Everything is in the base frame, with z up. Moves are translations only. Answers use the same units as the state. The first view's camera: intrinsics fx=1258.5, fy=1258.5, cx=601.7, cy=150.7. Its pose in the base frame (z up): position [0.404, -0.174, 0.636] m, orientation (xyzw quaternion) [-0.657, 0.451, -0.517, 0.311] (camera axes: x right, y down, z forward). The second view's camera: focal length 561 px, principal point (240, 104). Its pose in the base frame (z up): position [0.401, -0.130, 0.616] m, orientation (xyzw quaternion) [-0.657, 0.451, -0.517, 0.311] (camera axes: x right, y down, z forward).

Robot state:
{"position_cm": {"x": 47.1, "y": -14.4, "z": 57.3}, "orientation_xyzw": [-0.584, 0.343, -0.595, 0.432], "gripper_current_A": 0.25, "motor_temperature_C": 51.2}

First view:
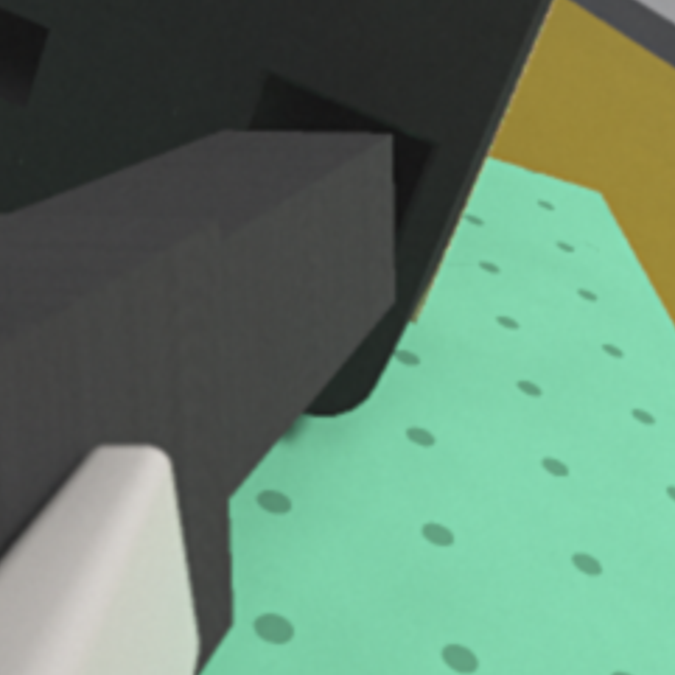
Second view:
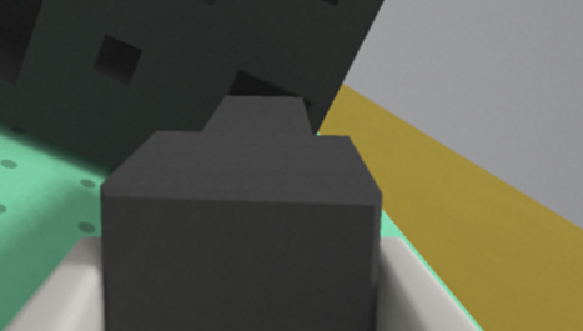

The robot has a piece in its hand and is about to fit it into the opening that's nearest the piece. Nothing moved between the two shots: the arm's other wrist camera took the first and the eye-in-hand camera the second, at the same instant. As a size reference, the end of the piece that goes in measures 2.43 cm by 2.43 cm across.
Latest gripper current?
0.25 A
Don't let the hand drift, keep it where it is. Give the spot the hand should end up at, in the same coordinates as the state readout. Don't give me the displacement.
{"x": 47.1, "y": -14.4, "z": 57.3}
